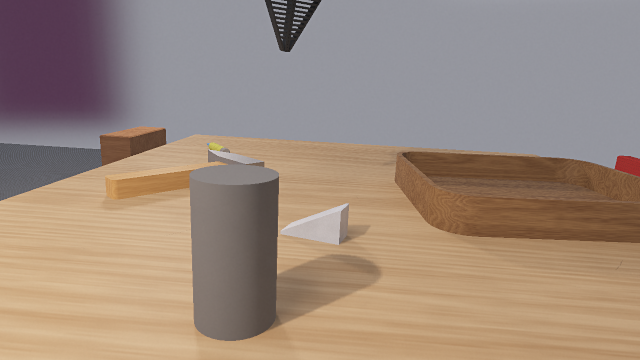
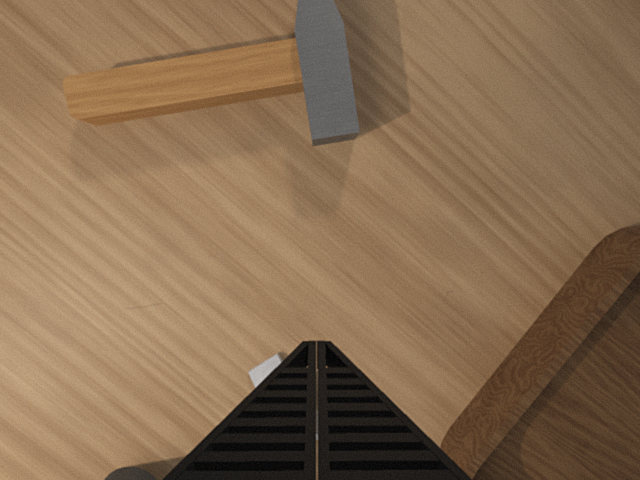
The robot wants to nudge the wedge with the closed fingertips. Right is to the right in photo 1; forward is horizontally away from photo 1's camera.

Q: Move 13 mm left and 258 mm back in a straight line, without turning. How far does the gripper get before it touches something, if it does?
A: All the way
